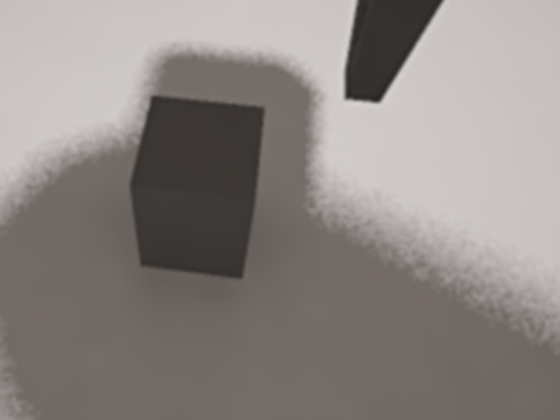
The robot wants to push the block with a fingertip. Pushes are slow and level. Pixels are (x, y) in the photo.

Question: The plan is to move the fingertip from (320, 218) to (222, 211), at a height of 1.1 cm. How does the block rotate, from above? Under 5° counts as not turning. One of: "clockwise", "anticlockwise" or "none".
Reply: none
